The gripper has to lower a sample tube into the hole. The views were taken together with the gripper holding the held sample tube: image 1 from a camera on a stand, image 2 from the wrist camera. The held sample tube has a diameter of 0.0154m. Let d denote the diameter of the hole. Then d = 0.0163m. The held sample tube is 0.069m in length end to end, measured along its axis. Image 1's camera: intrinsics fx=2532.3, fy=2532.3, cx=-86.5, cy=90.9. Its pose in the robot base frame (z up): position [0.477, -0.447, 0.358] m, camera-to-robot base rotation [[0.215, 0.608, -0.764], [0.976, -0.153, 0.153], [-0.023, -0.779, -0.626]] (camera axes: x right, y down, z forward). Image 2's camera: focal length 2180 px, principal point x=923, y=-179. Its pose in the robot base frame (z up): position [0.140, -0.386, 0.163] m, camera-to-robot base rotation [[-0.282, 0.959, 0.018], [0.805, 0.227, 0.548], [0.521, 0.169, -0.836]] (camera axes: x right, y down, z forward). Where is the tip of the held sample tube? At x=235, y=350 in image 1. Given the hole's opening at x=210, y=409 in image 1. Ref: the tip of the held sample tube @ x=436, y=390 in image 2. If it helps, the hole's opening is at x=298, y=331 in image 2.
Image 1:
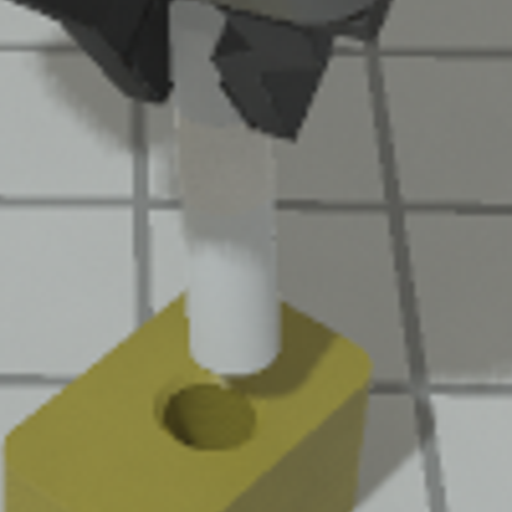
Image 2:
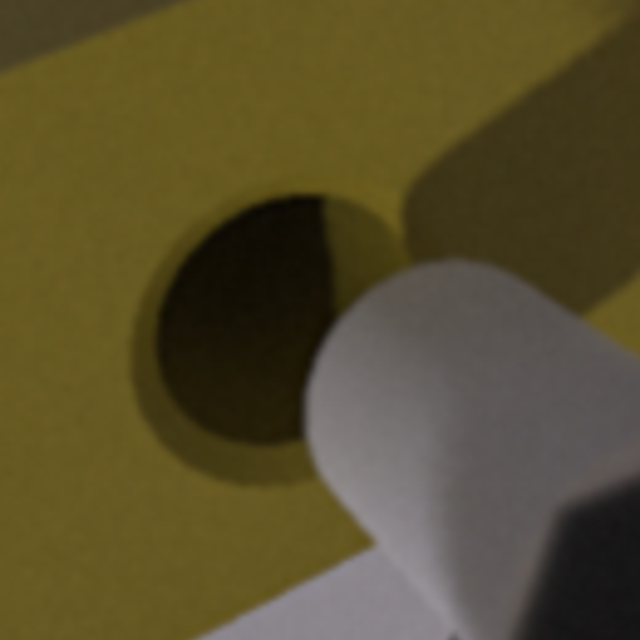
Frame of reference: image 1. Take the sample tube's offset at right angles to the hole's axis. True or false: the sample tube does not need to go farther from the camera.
True

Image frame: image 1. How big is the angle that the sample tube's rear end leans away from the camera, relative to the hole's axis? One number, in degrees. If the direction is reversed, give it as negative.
5
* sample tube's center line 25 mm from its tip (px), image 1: x=229, y=234
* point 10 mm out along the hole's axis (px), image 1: x=213, y=369
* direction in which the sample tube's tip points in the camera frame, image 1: [0.11, 0.83, 0.54]
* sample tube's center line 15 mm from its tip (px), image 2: x=524, y=467
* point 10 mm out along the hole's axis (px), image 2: x=347, y=394
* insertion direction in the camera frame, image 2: [-0.52, -0.17, 0.84]
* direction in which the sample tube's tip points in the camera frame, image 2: [-0.50, -0.04, 0.87]
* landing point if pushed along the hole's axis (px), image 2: x=371, y=315
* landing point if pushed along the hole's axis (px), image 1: x=231, y=399
